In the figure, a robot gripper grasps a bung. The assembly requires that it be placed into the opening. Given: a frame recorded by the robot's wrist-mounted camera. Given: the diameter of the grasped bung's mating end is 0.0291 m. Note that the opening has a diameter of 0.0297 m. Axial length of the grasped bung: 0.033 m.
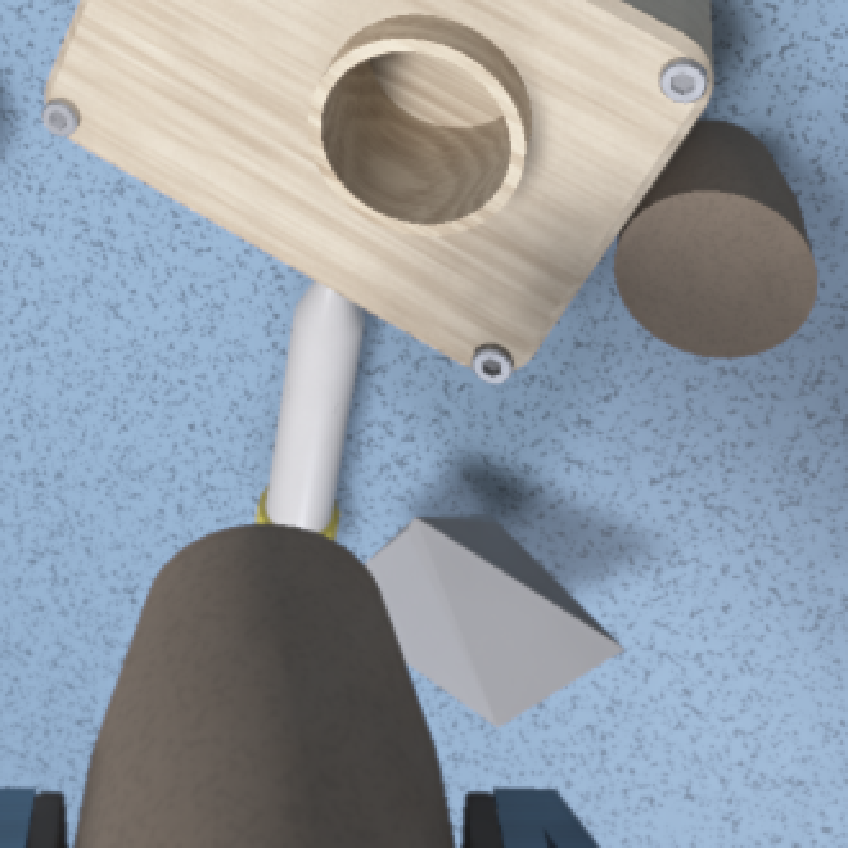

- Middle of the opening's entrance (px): (413, 139)
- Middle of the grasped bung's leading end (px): (264, 619)
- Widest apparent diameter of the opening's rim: 195 px
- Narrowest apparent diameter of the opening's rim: 166 px
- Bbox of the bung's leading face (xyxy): [144, 523, 384, 709]

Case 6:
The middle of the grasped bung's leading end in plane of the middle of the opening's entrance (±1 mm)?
No
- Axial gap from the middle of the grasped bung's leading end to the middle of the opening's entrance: 86 mm

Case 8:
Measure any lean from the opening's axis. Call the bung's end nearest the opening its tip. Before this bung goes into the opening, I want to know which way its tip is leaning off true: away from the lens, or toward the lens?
Away from the lens

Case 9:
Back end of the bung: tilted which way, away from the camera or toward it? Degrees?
Toward the camera, 6°

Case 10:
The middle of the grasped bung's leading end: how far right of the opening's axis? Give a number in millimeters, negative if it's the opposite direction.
4

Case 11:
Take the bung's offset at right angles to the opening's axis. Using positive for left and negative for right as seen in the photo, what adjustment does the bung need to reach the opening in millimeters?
+4 mm

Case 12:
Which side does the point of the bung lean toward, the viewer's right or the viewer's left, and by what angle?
The viewer's left, 16°

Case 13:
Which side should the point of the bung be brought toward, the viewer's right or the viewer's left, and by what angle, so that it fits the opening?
The viewer's right, 16°

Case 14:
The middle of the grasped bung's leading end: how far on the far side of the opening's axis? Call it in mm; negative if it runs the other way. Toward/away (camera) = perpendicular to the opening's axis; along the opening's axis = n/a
4

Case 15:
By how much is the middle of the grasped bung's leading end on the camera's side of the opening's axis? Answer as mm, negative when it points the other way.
-4
